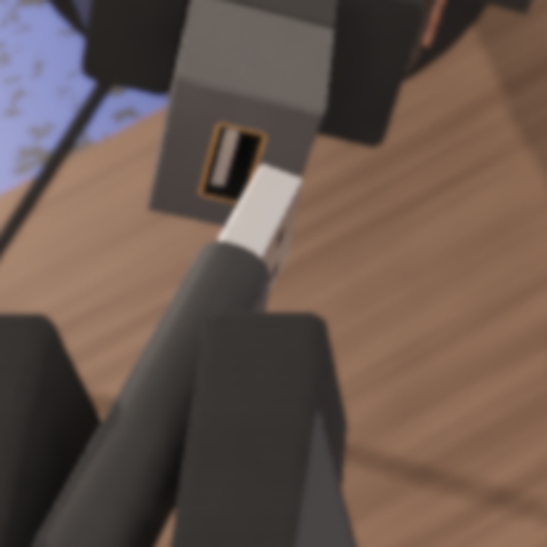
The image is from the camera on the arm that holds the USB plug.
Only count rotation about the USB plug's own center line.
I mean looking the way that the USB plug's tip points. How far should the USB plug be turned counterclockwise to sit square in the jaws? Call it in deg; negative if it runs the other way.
15

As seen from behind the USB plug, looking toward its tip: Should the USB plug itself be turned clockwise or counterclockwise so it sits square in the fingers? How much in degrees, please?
15° counterclockwise

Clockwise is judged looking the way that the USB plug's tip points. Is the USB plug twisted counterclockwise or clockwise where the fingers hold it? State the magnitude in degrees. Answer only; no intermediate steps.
15° clockwise
